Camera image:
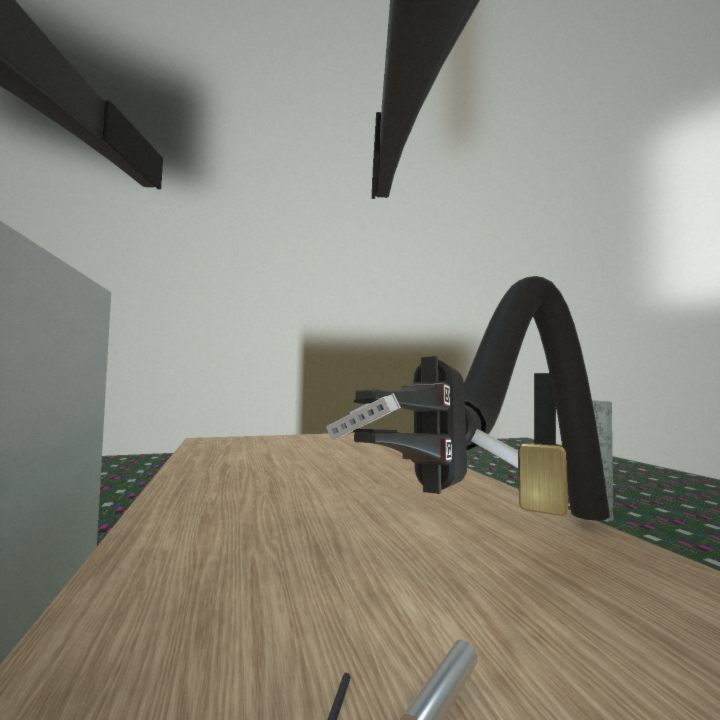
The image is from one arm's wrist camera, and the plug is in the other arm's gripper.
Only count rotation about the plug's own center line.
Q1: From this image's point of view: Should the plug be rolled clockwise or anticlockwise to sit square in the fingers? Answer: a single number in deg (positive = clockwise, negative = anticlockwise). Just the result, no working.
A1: 24
